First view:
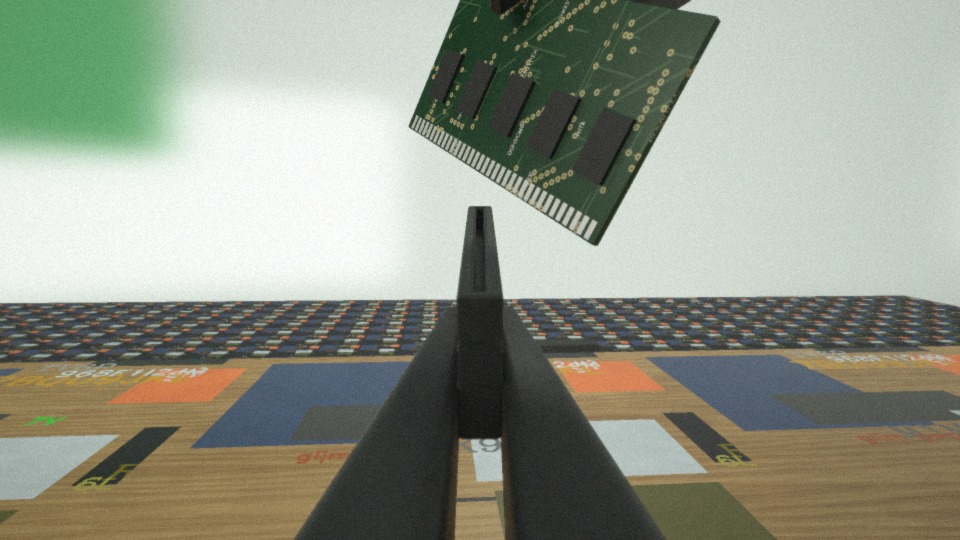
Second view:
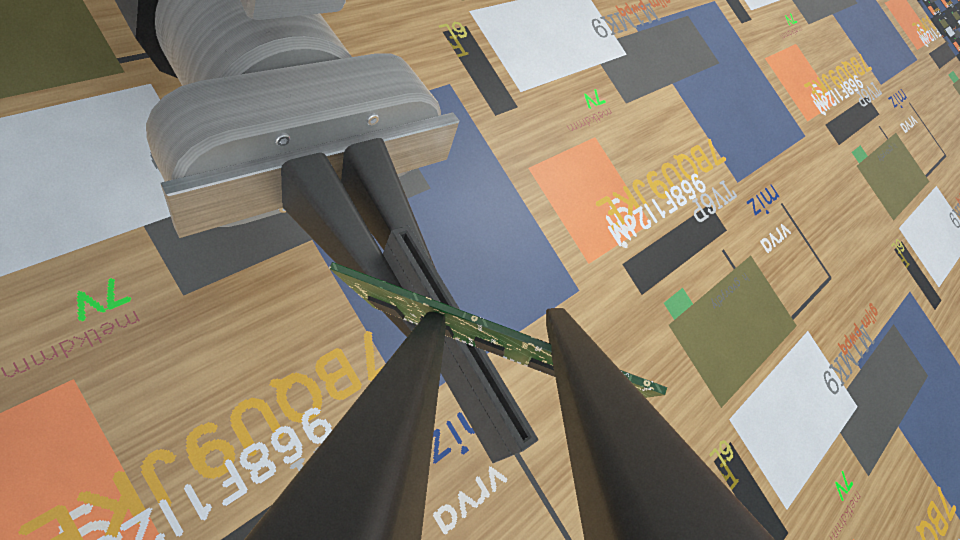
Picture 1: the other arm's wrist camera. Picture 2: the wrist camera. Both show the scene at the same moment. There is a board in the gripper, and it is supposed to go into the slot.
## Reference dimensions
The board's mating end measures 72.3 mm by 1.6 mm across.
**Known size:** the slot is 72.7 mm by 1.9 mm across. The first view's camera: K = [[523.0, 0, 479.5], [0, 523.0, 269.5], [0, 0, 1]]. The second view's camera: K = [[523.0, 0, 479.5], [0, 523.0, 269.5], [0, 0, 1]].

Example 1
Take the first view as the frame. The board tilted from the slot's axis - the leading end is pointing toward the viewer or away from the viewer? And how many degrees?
Away, 1°
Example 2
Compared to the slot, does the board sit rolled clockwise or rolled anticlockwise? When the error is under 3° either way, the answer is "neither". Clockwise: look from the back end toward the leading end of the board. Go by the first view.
Anticlockwise
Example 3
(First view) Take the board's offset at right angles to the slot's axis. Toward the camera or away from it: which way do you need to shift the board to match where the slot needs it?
Toward
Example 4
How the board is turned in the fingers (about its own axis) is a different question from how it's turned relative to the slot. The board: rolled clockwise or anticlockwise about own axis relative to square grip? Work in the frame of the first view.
Clockwise
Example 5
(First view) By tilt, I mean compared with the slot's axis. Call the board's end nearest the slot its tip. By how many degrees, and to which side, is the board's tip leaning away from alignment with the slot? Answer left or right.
25 degrees, left
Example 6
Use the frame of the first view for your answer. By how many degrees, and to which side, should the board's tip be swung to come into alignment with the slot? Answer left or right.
25 degrees, right
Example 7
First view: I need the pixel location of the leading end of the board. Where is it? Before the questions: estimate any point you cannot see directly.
(483,174)
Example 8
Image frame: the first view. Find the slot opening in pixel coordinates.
(479,236)
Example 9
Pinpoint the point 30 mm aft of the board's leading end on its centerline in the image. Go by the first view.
(543,45)
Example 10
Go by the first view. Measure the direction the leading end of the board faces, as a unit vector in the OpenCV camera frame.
[-0.42, 0.87, 0.27]
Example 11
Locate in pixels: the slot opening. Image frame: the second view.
(461,330)
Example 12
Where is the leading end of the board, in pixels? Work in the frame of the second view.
(493,350)
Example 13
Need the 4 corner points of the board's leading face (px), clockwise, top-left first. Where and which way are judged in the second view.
(380,304), (614,393), (612,399), (378,309)
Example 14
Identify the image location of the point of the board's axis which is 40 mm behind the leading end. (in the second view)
(491,326)
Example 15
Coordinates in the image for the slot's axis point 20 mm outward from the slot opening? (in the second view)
(484,303)
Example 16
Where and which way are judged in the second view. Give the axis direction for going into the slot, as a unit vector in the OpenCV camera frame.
[-0.34, 0.45, 0.83]
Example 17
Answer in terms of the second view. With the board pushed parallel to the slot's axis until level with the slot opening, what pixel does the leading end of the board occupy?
(478,363)
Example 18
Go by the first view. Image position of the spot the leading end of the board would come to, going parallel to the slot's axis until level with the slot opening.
(483,225)
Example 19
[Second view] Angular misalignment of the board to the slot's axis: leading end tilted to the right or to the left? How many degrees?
Right, 21°
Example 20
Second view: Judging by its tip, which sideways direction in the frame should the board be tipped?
Left
